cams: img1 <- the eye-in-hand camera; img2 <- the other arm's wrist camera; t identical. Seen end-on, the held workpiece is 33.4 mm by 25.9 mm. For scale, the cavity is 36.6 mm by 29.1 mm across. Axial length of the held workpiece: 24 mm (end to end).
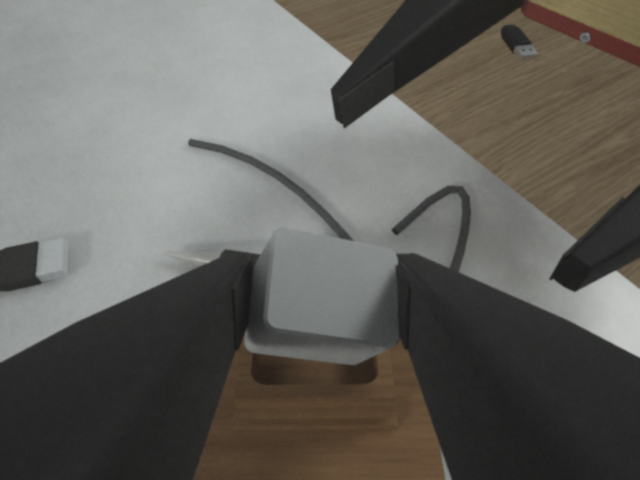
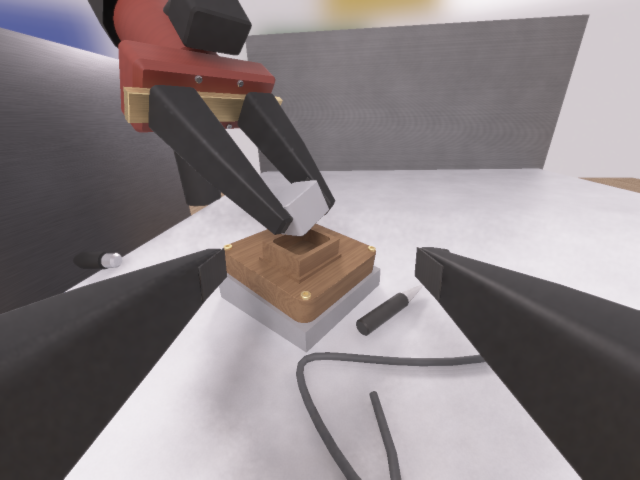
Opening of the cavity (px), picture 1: (314, 339)
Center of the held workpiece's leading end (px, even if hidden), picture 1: (306, 313)
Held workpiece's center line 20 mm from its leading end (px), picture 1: (331, 290)
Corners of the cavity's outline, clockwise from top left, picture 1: (258, 301), (371, 300), (379, 384), (249, 384)
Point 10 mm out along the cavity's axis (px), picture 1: (314, 320)
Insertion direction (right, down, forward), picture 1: [0.01, 0.70, 0.72]
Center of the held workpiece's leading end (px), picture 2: (304, 221)
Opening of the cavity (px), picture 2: (302, 239)
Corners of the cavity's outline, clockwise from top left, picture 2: (270, 241), (304, 226), (332, 238), (299, 256)
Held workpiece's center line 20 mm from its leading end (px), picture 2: (292, 198)
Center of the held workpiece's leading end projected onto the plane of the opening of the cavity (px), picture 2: (303, 238)
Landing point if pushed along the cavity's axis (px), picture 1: (307, 340)
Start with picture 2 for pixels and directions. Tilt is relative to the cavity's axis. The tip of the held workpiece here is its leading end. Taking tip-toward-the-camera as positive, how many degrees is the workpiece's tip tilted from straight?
-3 degrees
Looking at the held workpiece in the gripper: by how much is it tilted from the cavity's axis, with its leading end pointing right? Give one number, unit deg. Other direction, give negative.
26
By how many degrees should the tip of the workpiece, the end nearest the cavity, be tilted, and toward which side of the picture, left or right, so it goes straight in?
26° to the left
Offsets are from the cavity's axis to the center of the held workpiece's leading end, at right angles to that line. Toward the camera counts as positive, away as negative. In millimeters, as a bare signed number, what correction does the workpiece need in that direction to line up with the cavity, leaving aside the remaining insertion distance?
1.7
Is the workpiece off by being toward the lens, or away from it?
Away from the lens, 1.7 mm.
